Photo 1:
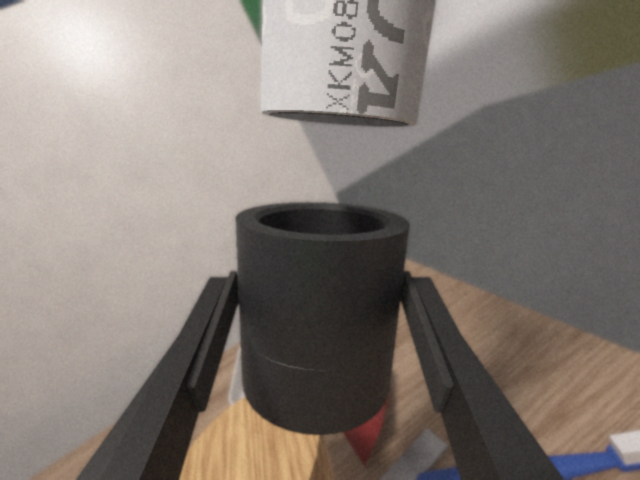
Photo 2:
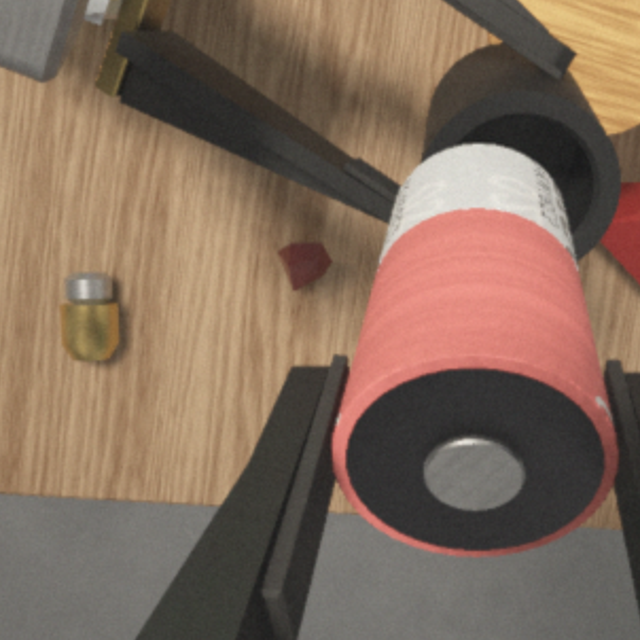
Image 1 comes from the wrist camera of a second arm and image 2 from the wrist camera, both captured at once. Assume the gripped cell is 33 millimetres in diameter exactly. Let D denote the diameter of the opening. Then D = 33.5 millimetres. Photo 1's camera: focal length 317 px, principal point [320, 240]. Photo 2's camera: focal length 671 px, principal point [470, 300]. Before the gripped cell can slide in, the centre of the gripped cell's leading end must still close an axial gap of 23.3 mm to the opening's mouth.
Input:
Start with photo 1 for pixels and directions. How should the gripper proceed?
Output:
Tilt the gripped cell's back end 2.1° to the left, pivoting on its tip. Shift the gripped cell 2.7 mm to the left and 9.7 mm further from the camera. Then push it straight in.
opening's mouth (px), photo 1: [322, 216]
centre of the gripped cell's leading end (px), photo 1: [338, 121]
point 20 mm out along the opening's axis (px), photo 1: [325, 137]
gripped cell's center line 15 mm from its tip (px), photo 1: [344, 42]
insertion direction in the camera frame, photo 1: [-0.04, 0.96, 0.29]
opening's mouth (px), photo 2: [519, 193]
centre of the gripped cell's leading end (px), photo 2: [478, 226]
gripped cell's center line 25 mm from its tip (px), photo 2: [477, 298]
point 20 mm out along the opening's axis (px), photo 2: [526, 233]
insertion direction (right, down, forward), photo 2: [-0.01, -0.53, 0.85]
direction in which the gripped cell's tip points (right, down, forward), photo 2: [0.02, -0.55, 0.84]
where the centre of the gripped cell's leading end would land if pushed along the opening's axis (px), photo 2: [476, 180]
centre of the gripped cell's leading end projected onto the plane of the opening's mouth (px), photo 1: [332, 225]

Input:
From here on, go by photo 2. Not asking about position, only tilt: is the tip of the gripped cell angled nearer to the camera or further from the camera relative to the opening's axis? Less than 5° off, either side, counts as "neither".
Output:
neither
